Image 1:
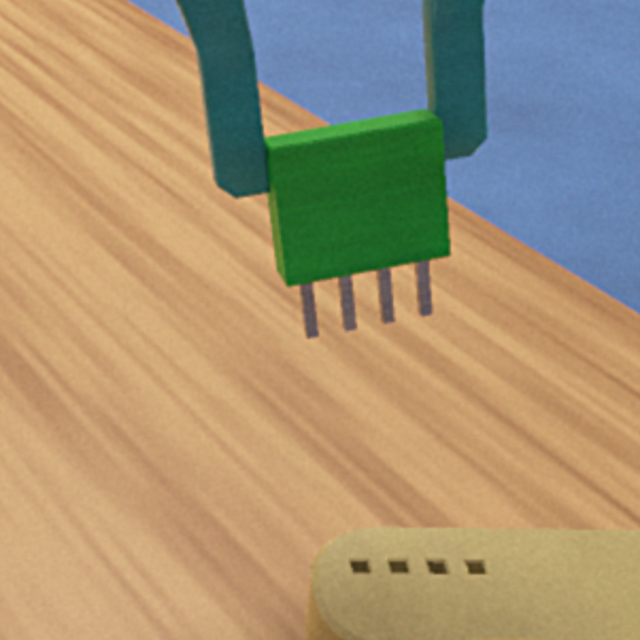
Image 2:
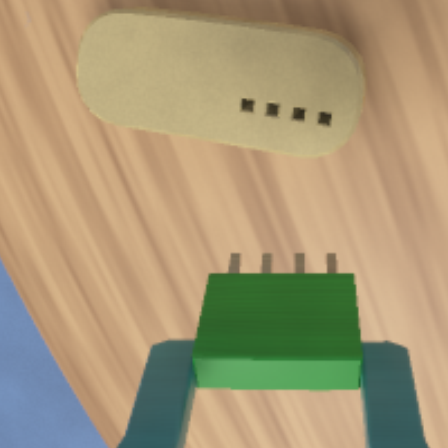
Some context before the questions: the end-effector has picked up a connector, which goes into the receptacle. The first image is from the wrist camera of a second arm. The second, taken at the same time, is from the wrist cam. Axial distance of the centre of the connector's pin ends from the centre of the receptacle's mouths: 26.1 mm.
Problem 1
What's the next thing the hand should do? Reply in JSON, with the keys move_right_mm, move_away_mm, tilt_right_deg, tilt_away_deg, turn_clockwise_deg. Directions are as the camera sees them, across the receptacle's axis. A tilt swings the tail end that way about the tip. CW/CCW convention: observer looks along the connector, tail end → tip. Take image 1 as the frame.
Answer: {"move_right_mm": 11.1, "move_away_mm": -15.1, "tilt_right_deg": 12, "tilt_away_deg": -6, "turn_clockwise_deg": 7}
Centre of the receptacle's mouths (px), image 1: (418, 566)
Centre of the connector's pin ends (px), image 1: (369, 324)
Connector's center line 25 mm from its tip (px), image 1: (350, 137)
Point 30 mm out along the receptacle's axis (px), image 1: (453, 373)
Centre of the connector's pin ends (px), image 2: (283, 256)
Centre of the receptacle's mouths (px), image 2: (285, 111)
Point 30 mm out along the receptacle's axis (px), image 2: (246, 151)
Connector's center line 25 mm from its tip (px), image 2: (277, 368)
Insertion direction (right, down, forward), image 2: [0.18, -0.36, 0.91]
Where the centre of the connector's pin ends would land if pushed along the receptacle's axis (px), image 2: (308, 202)
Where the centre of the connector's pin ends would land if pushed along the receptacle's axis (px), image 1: (347, 483)
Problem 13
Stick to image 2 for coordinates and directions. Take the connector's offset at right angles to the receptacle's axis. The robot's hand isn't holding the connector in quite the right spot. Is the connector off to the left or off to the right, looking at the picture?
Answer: It's off to the right.
